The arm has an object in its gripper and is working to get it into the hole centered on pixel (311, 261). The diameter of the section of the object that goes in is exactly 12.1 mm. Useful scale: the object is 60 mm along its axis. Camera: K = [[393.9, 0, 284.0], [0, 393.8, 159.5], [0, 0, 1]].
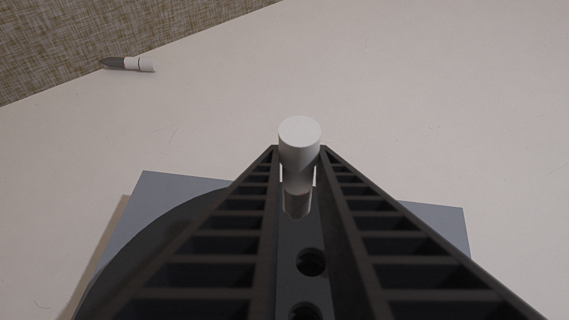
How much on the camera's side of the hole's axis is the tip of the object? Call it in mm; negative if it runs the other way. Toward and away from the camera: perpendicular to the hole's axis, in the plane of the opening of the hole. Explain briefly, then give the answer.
Tip at (295, 219), hole at (311, 261)
Gap along the axis ≈ 25.1 mm
Pushed straight in, it lands at (294, 245)
Its miss has a component of 13.9 px away from the camera
Scale that way ≈ 1.84 px/mm
Offset = 13.9 / 1.84 = 7.6 mm
=> -7.6
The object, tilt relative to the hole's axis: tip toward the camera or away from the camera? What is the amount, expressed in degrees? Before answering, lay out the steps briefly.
Tip at (295, 219)
50 mm back along its center line: (299, 149)
If it were straight, that would be at (299, 145)
The difference has a component of 3.5 px toward the camera
At about 2.08 px/mm, that's 3.5 / 2.08 = 1.7 mm
Its top leans asin(1.7 / 50) = 2° that way, so its tip points away from the camera
=> away, 2 degrees
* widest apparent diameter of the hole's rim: 31 px
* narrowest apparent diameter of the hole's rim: 29 px
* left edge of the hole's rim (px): (295, 259)
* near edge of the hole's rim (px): (310, 276)
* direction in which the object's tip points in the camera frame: [0.00, 0.62, 0.79]
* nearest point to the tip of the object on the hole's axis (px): (314, 235)
